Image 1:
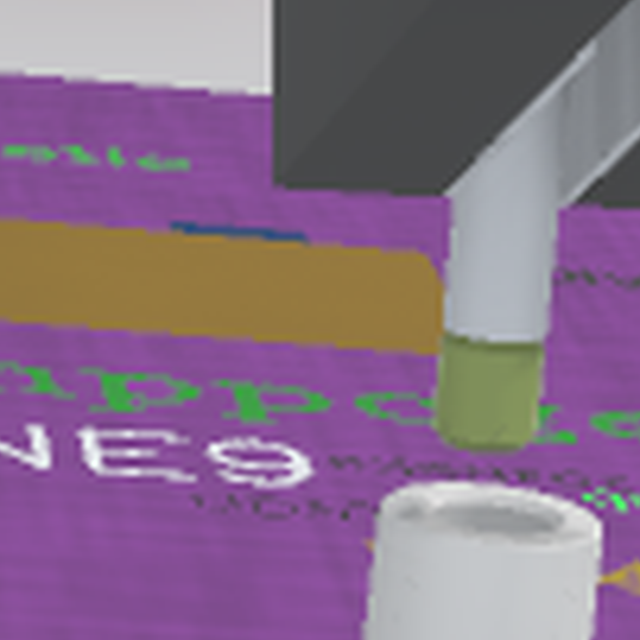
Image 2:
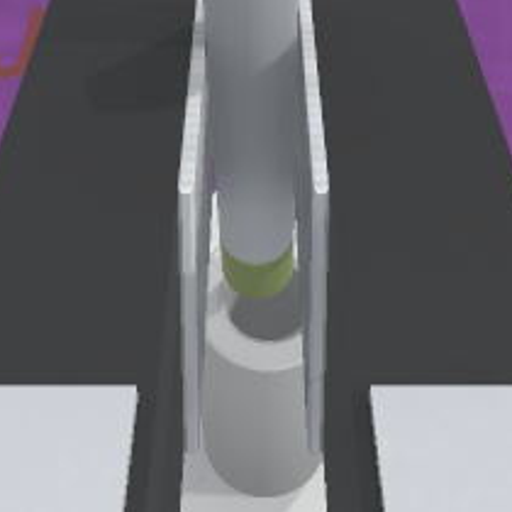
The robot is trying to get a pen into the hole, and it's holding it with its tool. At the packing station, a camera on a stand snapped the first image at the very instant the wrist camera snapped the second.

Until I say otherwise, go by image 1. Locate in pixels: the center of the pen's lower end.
(482, 443)
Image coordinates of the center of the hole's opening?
(492, 512)
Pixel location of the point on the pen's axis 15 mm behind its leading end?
(502, 249)
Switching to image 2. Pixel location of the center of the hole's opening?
(267, 296)
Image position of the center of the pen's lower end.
(257, 269)
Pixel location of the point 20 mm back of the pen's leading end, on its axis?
(255, 173)
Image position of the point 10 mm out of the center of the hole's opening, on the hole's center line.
(268, 254)
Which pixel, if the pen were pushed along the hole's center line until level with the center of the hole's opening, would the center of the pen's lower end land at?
(257, 289)
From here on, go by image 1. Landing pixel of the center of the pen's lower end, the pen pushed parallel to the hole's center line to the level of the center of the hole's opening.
(475, 509)
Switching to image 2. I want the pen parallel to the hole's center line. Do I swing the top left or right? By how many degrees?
1° right
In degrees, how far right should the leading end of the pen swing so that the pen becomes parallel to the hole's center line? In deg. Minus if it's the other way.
-1
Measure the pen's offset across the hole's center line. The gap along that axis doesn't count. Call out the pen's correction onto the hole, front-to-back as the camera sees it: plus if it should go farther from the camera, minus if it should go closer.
-0.8 mm
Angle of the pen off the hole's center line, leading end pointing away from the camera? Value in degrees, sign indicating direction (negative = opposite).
-1
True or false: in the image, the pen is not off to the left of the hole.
False
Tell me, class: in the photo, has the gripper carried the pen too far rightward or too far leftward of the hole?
It has carried it too far leftward.
